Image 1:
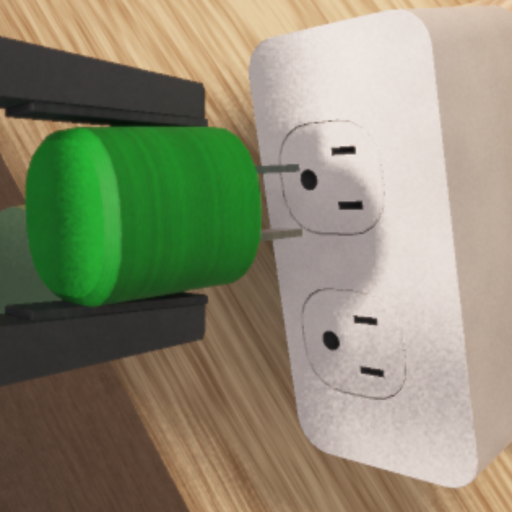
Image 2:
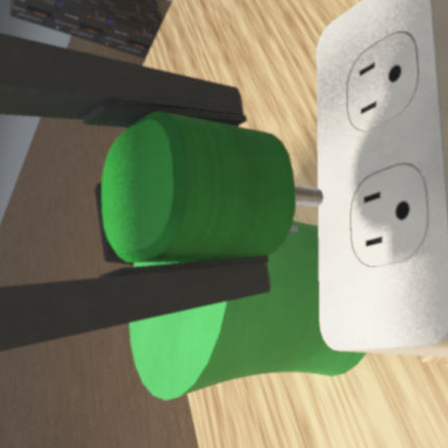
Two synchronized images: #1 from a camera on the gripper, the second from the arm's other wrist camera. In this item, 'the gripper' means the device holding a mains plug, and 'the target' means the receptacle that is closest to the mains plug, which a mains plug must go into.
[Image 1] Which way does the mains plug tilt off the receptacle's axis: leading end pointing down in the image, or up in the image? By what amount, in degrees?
9° down

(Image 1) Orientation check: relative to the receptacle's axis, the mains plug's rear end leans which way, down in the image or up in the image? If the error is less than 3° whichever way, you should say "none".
Up

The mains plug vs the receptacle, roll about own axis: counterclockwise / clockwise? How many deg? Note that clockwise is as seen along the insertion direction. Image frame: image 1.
0°

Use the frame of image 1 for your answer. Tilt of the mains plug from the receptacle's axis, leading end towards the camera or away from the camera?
Towards

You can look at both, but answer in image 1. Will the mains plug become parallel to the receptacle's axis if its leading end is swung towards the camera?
No

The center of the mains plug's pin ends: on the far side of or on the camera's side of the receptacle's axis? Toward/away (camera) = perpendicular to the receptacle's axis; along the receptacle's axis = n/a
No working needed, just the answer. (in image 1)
Camera's side

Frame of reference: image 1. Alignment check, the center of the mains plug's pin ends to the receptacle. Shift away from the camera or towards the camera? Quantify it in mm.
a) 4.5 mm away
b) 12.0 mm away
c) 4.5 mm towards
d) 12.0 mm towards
a
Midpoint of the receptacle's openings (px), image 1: (328,179)
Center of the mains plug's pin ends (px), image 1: (273,200)
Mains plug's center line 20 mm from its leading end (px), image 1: (195,206)
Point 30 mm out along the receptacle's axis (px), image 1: (242,205)
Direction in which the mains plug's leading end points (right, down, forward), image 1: [0.79, -0.07, 0.60]
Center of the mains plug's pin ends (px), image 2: (301,202)
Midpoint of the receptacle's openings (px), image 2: (386,215)
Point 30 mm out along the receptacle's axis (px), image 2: (297,195)
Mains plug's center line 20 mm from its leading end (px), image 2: (240,197)
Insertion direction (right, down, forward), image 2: [0.83, 0.18, 0.52]
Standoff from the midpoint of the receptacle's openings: 25.3 mm
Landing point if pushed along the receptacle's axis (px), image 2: (374,218)
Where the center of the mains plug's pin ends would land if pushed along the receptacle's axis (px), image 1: (345,178)
